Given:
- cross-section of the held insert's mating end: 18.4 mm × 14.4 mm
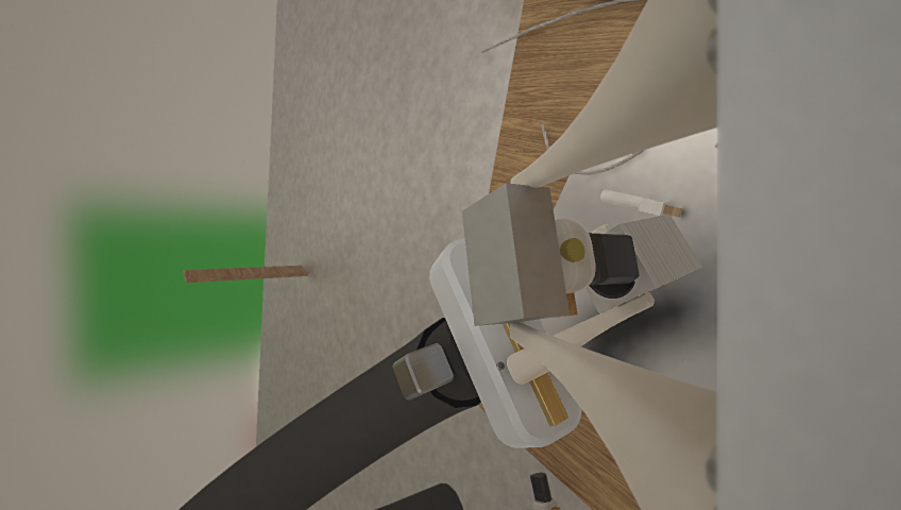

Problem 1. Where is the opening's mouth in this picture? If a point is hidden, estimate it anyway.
(608, 270)
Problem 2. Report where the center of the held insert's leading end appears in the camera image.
(624, 259)
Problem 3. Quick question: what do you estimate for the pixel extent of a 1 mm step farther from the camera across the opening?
2.3
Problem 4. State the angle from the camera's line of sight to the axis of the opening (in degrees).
31
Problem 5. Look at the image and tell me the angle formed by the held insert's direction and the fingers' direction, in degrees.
72
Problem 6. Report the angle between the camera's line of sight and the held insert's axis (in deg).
39
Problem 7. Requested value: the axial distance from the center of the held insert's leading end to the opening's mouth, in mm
5.0
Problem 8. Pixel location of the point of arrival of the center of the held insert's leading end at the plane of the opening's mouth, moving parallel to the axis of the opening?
(631, 257)
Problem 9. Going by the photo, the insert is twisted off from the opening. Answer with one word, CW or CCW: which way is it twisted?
CW
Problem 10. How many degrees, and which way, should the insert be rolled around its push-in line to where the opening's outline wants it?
14° counterclockwise.
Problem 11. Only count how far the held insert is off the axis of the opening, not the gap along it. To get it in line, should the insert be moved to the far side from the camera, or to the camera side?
To the far side from the camera, 11.0 mm.
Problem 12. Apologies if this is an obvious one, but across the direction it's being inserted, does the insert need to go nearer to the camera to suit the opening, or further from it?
further
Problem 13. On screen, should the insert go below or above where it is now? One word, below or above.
below
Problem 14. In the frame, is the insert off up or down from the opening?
up
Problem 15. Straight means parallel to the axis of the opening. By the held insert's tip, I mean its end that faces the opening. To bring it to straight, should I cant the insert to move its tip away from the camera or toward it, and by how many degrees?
Tip away from the camera, 8°
